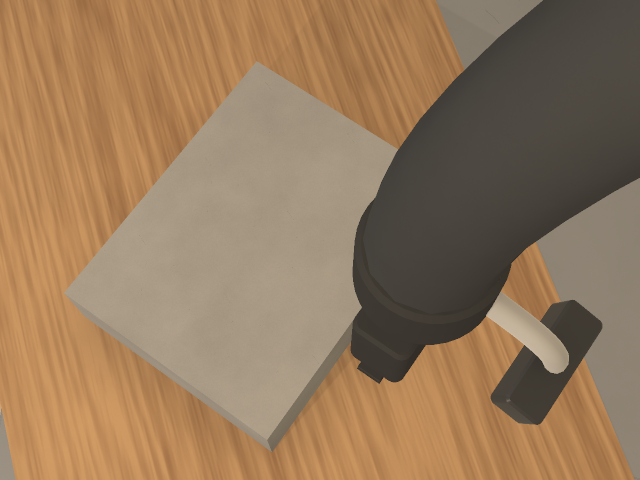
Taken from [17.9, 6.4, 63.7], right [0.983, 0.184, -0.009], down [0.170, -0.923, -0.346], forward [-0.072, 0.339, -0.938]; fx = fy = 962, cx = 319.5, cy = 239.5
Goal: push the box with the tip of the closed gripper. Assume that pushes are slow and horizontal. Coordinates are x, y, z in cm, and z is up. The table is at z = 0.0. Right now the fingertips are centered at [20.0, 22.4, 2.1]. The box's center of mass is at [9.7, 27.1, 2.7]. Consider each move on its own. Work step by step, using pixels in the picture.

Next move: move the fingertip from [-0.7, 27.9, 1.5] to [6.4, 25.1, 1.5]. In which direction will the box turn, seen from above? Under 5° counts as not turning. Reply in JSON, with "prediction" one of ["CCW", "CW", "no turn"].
Center of mass: [264, 250]
Path: [122, 219] to [211, 274]
Looking along the push, its line passes 3.0 cm right of the center of mass.
Pushing on the right turns it counterclockwise.
Answer: {"prediction": "CCW"}

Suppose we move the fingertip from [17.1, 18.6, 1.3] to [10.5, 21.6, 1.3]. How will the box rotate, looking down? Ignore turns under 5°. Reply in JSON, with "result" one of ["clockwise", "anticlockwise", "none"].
Center of mass: [264, 250]
Path: [350, 397] to [260, 334]
Looking along the push, its line passes 4.6 cm left of the center of mass.
Pushing on the left turns it clockwise.
Answer: {"result": "clockwise"}

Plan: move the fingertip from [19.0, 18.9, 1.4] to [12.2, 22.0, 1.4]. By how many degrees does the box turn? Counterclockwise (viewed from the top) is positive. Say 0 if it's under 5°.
Center of mass: [264, 250]
Path: [379, 397] to [286, 333]
Looking along the push, its line passes 3.5 cm left of the center of mass.
Pushing on the left turns it clockwise.
Answer: -8

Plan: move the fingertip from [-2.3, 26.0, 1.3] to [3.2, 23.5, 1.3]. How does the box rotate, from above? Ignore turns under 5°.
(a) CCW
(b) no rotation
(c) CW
Center of mass: [264, 250]
Path: [93, 242] to [161, 289]
Looking along the push, its line passes 6.0 cm right of the center of mass.
Pushing on the right turns it counterclockwise.
Answer: a

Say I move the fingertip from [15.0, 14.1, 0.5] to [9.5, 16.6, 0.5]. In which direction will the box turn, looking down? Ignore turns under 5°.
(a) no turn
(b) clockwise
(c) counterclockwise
Center of mass: [264, 250]
Path: [305, 462] to [231, 408]
Looking along the push, its line passes 9.6 cm left of the center of mass.
Pushing on the left turns it clockwise.
Answer: b

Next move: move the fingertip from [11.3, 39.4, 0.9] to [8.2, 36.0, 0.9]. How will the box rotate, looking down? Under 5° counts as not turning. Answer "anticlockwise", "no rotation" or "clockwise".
Center of mass: [264, 250]
Path: [322, 106] to [270, 141]
Looking along the push, its line passes 7.1 cm right of the center of mass.
Pushing on the right turns it counterclockwise.
Answer: anticlockwise
